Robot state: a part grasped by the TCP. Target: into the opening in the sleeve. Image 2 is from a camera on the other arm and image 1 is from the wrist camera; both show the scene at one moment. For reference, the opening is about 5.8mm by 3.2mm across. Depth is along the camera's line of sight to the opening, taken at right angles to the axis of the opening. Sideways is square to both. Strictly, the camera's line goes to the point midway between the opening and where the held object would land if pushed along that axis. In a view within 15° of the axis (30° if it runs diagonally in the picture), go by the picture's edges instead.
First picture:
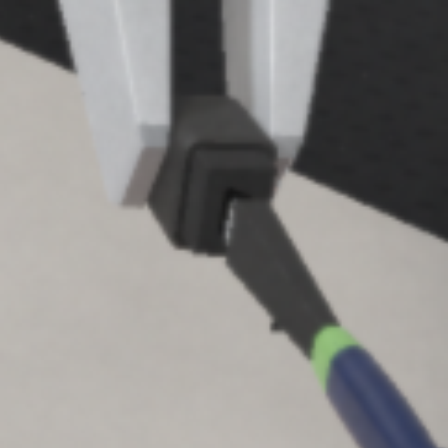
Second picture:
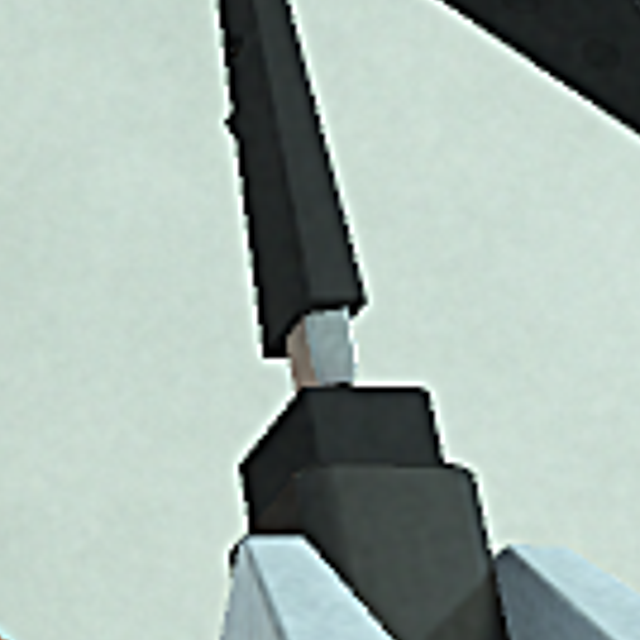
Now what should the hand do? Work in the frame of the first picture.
It's lined up and straight, so guide it straight in.
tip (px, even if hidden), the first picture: [237, 219]
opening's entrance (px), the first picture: [235, 212]
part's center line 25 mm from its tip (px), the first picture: [294, 299]
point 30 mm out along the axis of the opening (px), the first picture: [304, 308]
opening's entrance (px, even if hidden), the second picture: [330, 424]
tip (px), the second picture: [327, 396]
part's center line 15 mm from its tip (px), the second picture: [287, 190]
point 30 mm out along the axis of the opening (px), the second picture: [253, 23]
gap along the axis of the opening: 0.0021 m
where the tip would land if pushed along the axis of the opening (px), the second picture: [332, 425]
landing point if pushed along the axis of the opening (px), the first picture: [233, 213]
